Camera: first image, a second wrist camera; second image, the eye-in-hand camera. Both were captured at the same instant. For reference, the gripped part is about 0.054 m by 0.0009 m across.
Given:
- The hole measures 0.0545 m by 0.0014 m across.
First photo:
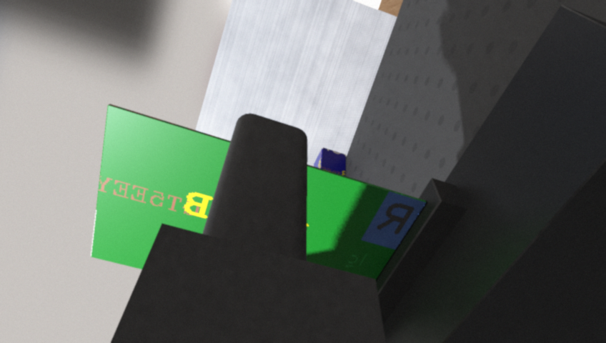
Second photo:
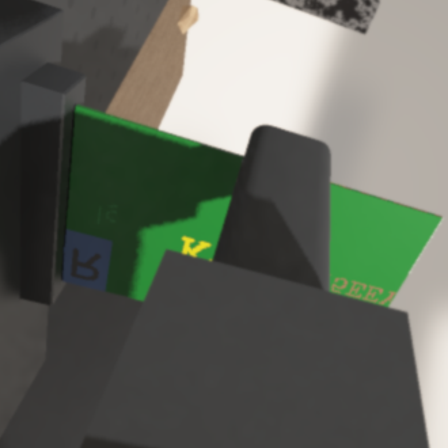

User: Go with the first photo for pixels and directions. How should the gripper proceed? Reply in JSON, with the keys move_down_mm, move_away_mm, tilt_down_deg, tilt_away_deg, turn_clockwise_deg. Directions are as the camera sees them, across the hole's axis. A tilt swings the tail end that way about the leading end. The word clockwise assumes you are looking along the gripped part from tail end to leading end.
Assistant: {"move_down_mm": 0.0, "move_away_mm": 0.0, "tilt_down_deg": 0, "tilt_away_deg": 0, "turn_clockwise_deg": 0}

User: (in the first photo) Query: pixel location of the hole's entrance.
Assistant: (384, 266)

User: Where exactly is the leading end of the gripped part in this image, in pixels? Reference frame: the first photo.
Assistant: (383, 266)

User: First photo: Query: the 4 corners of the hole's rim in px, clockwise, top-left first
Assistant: (425, 202), (426, 205), (351, 319), (350, 316)

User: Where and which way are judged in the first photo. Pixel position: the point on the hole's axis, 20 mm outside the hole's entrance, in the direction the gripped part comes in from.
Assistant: (324, 250)

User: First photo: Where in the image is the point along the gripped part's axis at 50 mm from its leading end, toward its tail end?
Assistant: (226, 223)

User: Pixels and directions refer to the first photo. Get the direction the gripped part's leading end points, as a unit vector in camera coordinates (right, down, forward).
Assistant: [0.94, 0.29, 0.18]

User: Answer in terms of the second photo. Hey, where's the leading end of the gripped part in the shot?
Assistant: (68, 203)

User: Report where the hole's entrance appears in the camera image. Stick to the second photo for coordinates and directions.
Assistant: (67, 202)

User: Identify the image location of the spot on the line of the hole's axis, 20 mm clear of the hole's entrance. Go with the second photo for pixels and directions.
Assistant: (151, 225)

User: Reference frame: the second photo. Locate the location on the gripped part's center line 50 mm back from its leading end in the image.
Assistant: (269, 257)

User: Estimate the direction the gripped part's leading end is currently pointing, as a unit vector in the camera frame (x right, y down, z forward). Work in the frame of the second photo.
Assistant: [-0.94, -0.29, -0.18]

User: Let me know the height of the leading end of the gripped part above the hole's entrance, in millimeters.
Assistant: 0.2 mm

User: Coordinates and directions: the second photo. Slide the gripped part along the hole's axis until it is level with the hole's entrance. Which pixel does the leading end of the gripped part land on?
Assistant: (67, 202)

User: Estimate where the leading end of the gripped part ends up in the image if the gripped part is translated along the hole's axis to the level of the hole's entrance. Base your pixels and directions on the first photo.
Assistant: (384, 266)
